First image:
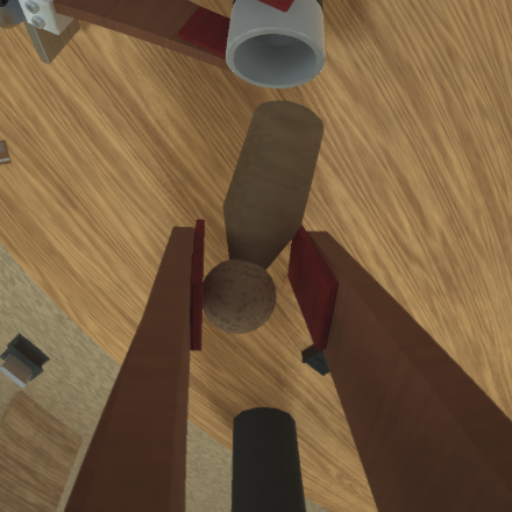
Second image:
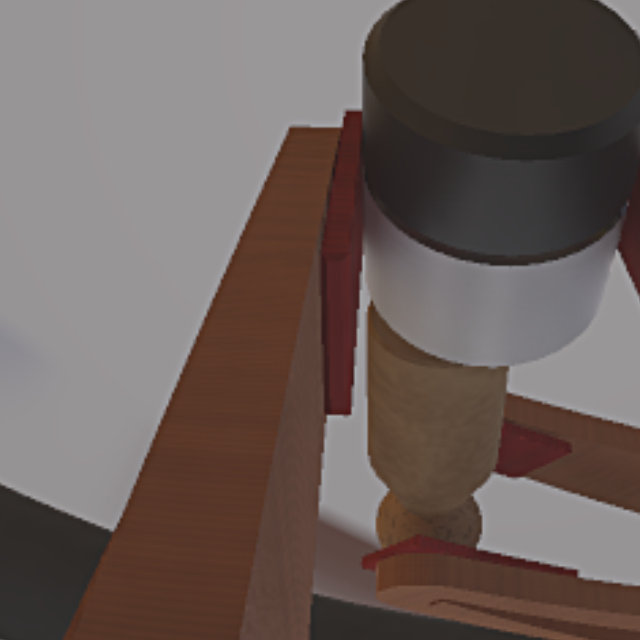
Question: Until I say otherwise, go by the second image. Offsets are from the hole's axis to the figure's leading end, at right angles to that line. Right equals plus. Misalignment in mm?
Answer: -4.3 mm
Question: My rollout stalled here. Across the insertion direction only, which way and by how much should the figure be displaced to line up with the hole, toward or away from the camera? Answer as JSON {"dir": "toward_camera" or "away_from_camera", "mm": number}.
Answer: {"dir": "toward_camera", "mm": 4.3}
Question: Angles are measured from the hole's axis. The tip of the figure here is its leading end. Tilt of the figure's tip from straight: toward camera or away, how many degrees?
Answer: Away, 12°
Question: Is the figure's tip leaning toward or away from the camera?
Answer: It's leaning away from the camera.
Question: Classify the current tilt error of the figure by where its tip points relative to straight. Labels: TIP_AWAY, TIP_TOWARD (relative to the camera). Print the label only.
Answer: TIP_AWAY
